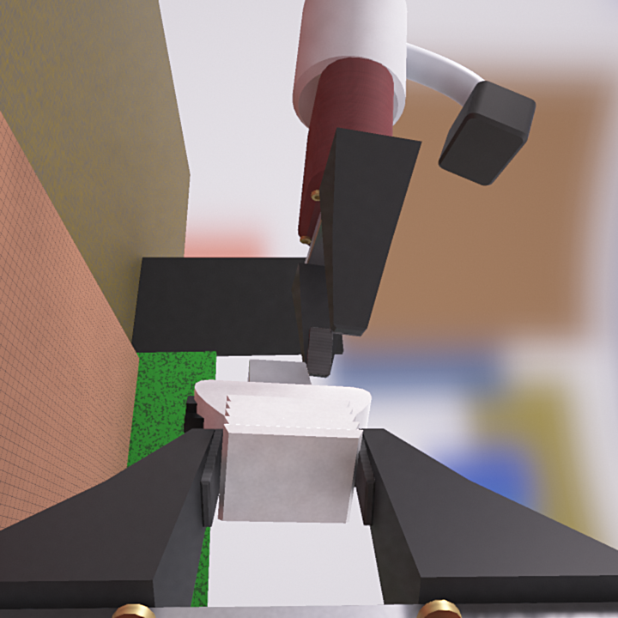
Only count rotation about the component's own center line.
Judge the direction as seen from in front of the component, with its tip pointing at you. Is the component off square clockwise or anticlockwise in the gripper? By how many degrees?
Anticlockwise, 5°
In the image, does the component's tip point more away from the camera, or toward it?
Away
